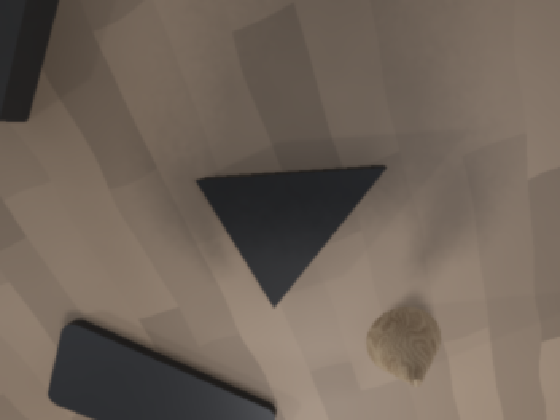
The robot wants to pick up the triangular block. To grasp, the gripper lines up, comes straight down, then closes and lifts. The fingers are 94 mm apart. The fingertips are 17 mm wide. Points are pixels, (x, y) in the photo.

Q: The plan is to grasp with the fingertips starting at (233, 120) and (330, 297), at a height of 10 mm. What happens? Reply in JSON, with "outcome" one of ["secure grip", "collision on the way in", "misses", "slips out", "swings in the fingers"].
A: {"outcome": "secure grip"}
